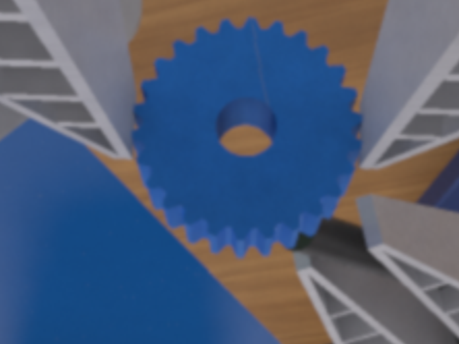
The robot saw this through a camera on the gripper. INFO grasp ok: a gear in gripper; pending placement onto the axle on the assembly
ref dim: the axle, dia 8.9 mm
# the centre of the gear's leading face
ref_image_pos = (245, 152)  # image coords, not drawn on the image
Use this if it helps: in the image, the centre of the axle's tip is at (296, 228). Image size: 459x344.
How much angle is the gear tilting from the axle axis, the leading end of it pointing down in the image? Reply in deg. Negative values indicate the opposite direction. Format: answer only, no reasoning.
+13

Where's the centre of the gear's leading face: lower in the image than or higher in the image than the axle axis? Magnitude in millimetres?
9.9 mm higher

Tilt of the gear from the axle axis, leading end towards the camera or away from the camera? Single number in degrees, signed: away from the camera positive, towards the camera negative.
+36

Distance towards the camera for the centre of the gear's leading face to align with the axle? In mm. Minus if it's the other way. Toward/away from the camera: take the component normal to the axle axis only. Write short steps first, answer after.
Leading end at (245, 152), axle at (296, 228)
Gap along the axis ≈ 29.8 mm
Pushed straight on, it lands at (342, 188)
Its miss has a component of 29.5 px towards the camera
Scale that way ≈ 4.34 px/mm
Offset = 29.5 / 4.34 = 6.8 mm
=> -6.8
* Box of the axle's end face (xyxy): [278, 205, 316, 251]
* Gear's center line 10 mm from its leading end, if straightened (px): (207, 138)
